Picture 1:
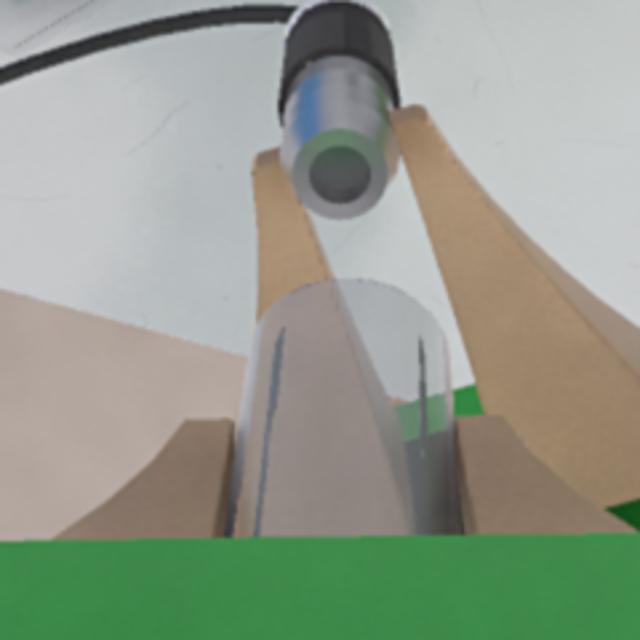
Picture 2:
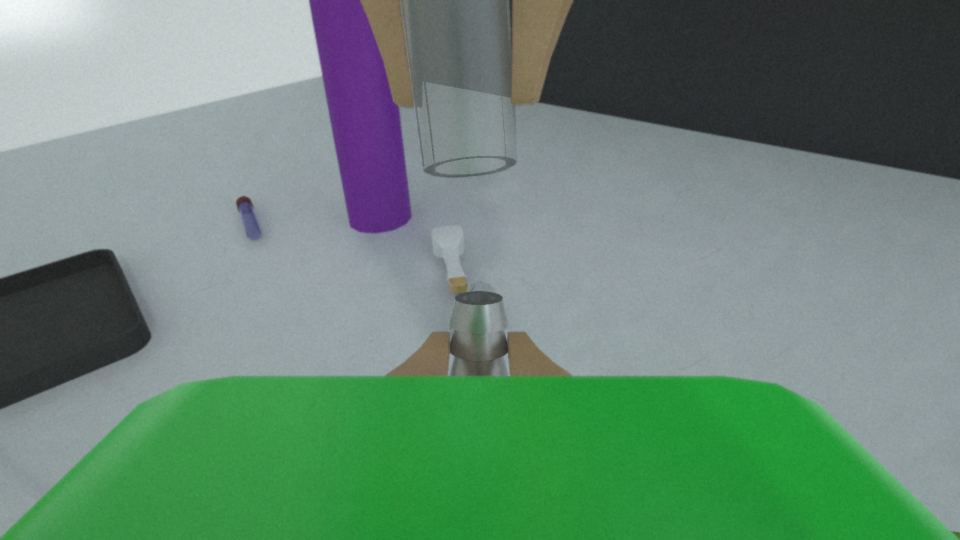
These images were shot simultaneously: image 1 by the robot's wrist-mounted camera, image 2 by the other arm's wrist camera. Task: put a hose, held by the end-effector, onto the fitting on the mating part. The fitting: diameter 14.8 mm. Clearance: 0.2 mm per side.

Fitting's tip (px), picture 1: (340, 175)
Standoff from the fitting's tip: 3.16 cm
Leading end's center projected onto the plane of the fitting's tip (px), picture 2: (470, 308)
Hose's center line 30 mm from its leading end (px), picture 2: (455, 7)
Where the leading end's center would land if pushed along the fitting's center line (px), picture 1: (346, 239)
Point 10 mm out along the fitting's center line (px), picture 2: (478, 257)
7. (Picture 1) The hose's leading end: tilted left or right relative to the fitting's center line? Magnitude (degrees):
Right, 1.9°
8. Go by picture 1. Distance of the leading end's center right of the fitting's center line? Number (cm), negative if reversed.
0.07
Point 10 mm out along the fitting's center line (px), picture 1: (340, 205)
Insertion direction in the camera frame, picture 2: [0.00, 0.97, 0.24]
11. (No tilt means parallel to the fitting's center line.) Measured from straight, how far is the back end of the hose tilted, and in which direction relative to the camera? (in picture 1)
10.6°, away from the camera
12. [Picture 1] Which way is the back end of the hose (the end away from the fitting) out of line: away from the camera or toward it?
Away from the camera
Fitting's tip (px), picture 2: (478, 297)
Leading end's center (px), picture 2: (470, 165)
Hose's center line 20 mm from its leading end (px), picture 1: (344, 499)
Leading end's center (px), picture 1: (349, 359)
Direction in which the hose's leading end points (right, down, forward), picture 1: [0.01, -0.54, 0.84]
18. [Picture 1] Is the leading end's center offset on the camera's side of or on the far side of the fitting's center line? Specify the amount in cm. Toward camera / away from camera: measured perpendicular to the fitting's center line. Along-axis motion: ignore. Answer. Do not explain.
Far side, 0.82 cm
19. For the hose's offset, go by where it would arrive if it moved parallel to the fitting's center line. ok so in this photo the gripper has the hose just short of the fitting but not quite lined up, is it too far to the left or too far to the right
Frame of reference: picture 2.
too far to the left
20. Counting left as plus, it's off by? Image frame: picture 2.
1.8 mm
